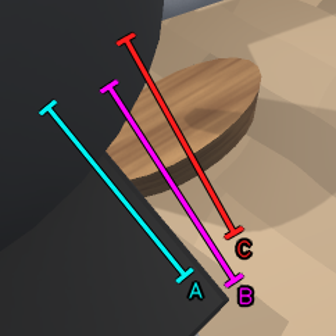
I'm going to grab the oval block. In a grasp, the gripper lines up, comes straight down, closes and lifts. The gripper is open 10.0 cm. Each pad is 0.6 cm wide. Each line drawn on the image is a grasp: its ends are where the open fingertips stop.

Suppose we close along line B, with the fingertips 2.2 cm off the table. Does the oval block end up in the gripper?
Yes.
